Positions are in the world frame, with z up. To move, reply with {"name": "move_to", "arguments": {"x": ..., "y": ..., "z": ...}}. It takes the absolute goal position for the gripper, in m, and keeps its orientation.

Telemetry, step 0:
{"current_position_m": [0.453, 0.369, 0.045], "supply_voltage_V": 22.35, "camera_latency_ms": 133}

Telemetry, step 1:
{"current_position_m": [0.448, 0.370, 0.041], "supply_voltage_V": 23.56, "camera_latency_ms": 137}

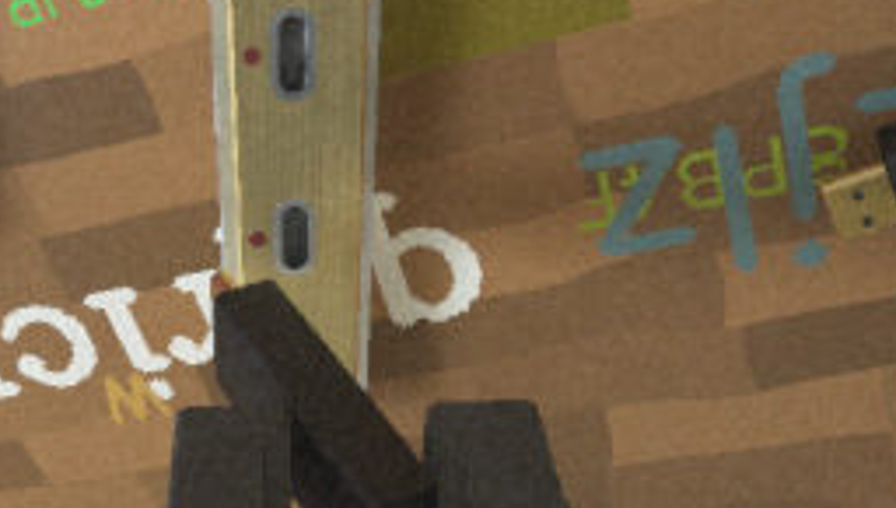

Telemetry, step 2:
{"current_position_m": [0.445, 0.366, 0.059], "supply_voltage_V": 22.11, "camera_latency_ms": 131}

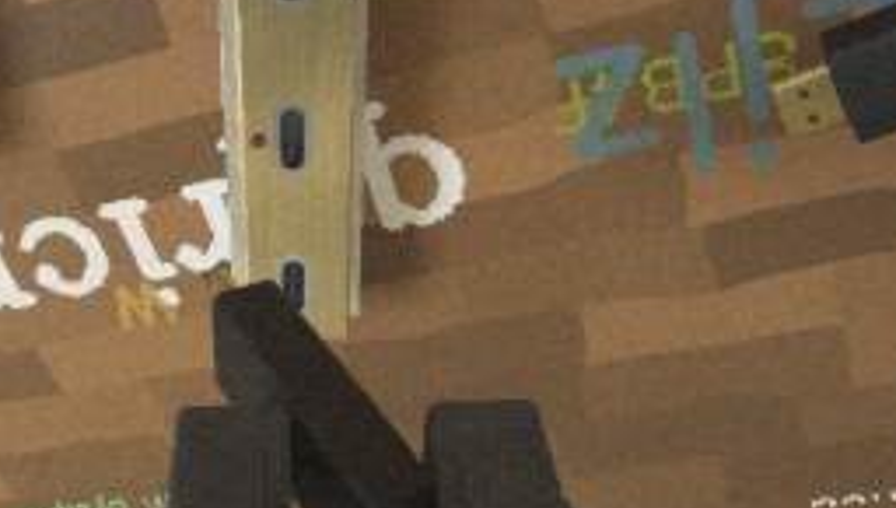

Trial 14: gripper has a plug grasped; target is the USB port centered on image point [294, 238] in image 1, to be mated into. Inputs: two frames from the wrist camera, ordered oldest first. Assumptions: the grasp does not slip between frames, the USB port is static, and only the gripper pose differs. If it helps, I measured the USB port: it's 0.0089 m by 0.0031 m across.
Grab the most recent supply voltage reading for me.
22.11 V

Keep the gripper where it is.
{"name": "move_to", "arguments": {"x": 0.445, "y": 0.366, "z": 0.059}}

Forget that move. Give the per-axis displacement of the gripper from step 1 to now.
[-0.003, -0.004, 0.018]
